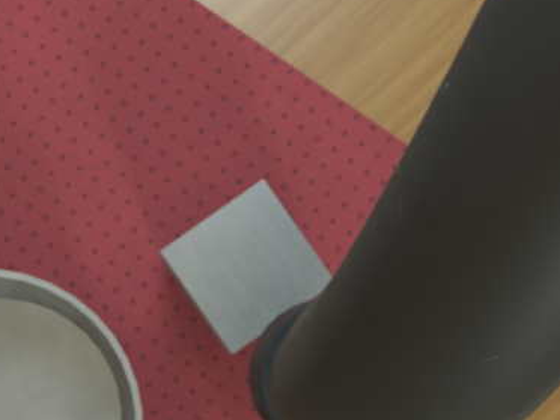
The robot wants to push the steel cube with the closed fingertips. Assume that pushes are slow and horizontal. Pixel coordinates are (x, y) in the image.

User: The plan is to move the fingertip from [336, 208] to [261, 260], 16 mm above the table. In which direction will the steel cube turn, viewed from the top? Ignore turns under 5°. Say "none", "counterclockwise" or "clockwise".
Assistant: none
